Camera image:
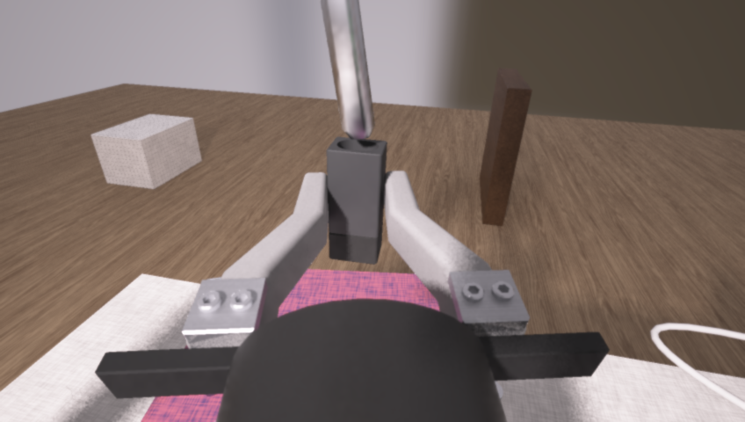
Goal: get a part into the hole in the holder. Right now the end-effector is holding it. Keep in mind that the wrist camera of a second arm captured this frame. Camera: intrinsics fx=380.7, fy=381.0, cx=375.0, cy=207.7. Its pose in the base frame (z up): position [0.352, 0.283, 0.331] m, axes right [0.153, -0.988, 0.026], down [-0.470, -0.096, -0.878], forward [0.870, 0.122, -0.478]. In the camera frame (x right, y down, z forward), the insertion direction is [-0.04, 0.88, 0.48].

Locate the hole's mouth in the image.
(357, 145)

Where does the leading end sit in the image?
(360, 137)

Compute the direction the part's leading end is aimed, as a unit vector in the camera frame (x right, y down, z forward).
[0.13, 0.89, 0.44]

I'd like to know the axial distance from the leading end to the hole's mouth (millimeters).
3.9

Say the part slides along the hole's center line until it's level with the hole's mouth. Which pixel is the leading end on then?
(360, 147)

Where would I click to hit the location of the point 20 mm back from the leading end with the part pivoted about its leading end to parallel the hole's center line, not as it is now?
(361, 82)

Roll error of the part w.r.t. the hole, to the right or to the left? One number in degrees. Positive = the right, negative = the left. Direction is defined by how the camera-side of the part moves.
-3

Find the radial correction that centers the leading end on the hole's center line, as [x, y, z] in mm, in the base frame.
[2.0, 1.2, 0.0]

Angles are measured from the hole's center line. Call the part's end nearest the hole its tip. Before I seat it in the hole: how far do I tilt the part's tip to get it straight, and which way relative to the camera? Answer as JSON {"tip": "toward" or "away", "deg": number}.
{"tip": "away", "deg": 3}

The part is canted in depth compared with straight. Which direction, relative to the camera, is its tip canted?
Toward the camera

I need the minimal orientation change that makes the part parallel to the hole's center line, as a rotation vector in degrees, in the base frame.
[10, -1, 0]

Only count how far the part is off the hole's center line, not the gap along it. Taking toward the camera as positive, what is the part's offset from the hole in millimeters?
2.2 mm

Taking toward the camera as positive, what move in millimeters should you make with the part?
-2.2 mm

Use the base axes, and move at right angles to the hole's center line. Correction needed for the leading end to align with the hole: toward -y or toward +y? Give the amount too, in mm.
1.2 mm +y

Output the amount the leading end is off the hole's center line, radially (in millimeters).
2.3

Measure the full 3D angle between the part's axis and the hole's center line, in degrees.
10
